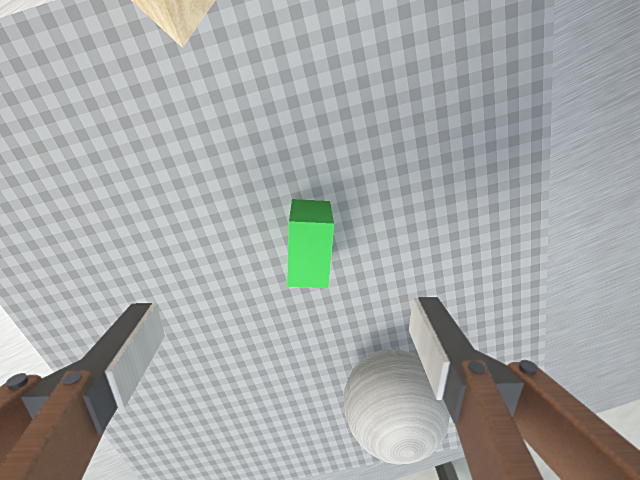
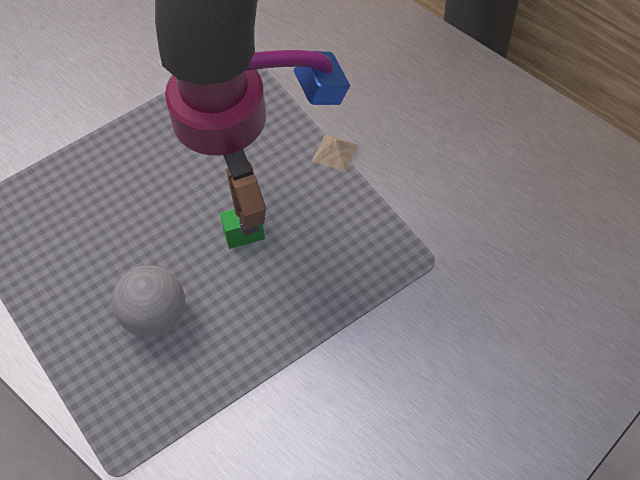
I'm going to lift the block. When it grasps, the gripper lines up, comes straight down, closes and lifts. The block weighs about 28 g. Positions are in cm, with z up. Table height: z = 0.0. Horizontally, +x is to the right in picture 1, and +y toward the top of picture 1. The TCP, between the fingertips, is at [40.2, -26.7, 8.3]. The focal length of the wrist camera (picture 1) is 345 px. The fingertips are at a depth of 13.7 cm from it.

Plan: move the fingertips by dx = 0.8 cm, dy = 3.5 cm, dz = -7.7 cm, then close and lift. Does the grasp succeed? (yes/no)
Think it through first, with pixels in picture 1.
Open fingertips: [217, 181] and [394, 179]
Their height above the table: 0.6 cm
Way in: clear.
Between the pads: nothing. They close 0.5 cm to the side of it.
Answer: no

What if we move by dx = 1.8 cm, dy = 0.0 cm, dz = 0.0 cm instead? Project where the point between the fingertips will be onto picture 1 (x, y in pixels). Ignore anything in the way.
[332, 316]

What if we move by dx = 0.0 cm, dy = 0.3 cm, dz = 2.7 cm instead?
[282, 359]

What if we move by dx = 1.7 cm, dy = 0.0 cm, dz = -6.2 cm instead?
[323, 247]
